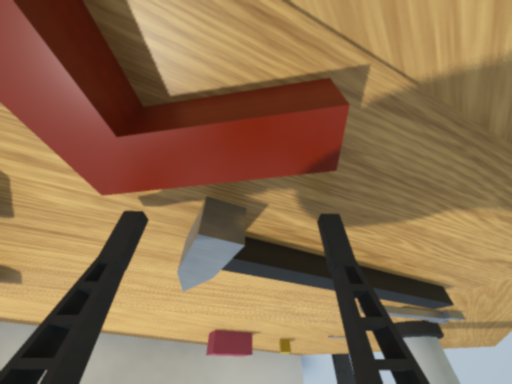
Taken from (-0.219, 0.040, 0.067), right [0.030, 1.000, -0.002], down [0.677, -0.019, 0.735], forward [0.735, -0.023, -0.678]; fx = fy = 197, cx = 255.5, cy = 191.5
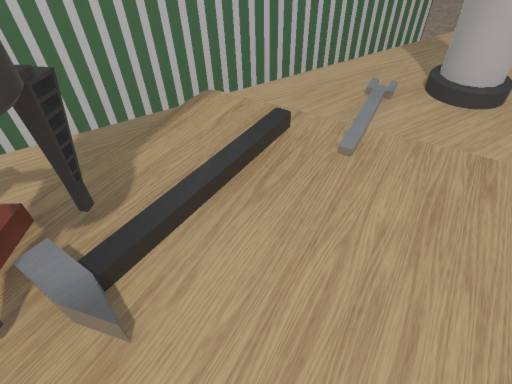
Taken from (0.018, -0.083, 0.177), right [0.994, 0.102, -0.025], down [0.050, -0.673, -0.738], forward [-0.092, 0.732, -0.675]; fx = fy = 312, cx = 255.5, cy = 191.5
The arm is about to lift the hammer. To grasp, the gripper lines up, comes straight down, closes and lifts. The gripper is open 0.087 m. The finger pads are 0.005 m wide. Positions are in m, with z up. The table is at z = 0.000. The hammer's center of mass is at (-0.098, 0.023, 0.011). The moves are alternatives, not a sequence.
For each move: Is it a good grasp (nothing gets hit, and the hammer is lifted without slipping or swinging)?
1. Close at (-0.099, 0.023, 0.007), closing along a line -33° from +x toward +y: Yes
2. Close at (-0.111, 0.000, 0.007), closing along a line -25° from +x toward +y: No
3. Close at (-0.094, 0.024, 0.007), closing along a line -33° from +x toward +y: Yes
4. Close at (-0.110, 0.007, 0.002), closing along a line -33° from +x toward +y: No
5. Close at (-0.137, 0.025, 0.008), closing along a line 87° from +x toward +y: No
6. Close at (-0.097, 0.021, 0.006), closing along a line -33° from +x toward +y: Yes
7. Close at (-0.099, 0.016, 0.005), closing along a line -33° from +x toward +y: Yes
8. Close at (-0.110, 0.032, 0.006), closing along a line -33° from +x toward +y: Yes
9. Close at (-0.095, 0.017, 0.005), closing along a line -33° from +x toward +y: Yes
